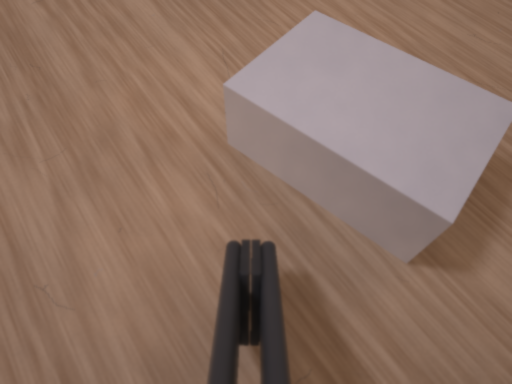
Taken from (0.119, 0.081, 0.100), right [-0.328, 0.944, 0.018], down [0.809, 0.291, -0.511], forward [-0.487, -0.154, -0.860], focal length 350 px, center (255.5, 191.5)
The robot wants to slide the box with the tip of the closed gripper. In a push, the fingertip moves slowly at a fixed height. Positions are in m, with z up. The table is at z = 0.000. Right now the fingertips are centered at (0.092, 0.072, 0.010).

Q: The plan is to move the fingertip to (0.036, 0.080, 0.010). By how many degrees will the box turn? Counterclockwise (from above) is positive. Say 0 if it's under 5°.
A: -18

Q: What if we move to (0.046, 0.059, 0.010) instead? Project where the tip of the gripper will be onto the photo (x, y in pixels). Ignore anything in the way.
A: (260, 134)

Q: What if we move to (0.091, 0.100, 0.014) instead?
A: (360, 302)
